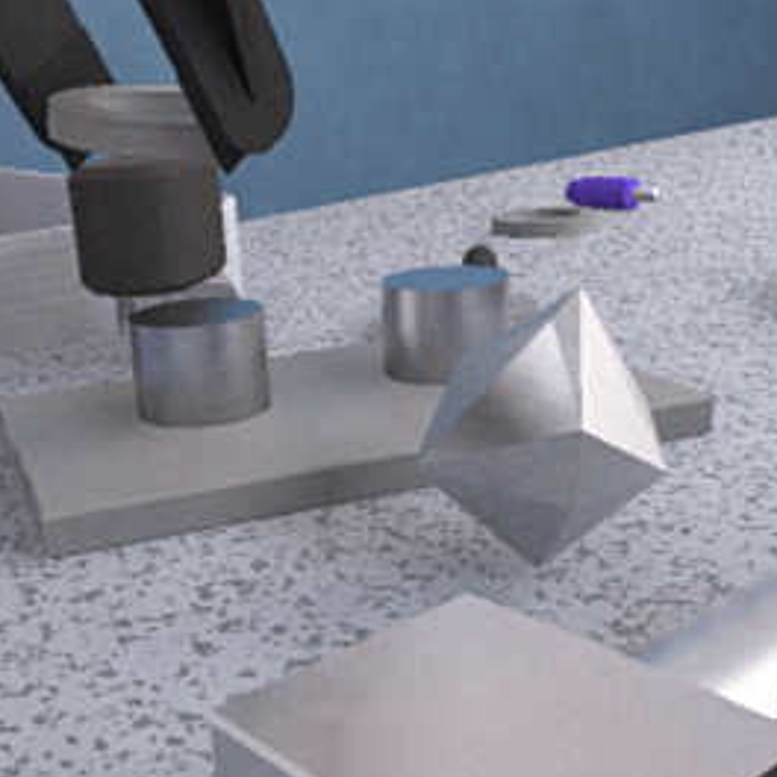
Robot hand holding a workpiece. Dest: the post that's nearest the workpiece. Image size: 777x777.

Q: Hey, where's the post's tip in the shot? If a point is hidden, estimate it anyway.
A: (195, 312)
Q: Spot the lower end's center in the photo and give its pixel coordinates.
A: (165, 137)
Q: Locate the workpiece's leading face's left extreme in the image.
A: (50, 133)
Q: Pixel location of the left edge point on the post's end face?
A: (126, 318)
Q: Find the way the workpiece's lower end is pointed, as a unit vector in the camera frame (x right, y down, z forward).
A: [-0.05, 0.89, 0.46]
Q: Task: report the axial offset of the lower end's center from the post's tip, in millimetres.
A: 30.8 mm
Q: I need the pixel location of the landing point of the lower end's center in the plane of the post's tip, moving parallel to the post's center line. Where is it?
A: (184, 316)
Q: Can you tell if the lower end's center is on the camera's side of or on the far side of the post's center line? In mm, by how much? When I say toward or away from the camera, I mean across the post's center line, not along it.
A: Can't tell exactly from this view: somewhere between 9.0 mm to the camera's side and 3.0 mm to the far side. A closer look or another angle would help.
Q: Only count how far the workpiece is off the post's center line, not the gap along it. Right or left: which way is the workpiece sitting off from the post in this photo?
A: left
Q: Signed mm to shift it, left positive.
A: -2.1 mm
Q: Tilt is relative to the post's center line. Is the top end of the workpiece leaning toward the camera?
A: Yes
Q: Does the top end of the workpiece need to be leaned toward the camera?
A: No
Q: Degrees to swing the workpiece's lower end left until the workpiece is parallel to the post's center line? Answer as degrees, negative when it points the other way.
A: -6
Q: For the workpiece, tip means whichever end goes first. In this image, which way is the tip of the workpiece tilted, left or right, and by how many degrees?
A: Left, 6 degrees
